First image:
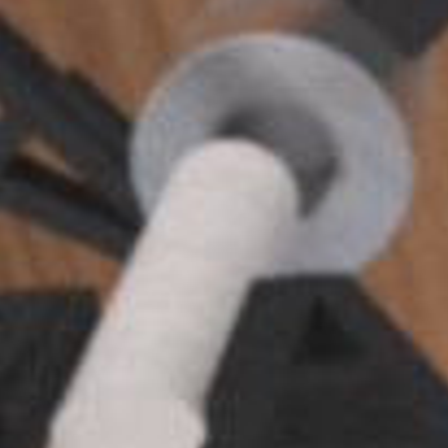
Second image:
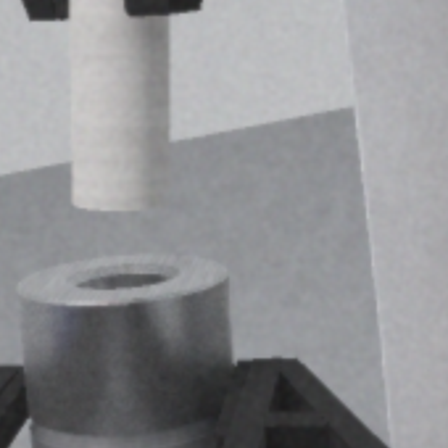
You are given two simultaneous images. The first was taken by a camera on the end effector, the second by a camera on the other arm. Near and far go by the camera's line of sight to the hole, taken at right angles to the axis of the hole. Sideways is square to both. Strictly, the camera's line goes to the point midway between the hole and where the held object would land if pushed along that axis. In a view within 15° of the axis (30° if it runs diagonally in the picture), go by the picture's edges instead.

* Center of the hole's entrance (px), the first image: [270, 170]
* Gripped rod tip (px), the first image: [233, 201]
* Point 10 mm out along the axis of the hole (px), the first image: [252, 215]
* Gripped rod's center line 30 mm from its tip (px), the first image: [154, 396]
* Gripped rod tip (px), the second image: [121, 203]
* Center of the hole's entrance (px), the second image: [123, 275]
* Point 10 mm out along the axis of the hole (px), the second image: [116, 188]
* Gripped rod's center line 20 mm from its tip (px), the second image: [120, 19]
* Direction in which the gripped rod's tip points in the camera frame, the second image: [-0.02, 0.99, 0.16]
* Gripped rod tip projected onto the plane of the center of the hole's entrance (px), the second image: [127, 279]
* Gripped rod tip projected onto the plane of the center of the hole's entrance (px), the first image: [249, 162]
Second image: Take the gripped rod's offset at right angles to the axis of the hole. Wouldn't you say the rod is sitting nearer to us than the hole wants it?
Yes
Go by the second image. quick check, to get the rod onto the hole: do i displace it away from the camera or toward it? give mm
away from the camera, 1.8 mm
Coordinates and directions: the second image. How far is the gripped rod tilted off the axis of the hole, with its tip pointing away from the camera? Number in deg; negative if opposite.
-1
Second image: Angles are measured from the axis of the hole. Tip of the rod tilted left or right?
Left
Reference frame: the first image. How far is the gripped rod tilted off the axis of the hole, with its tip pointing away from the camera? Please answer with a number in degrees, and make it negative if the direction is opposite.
-4
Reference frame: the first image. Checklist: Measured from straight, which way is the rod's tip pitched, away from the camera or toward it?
The tip is pitched 4° toward the camera.
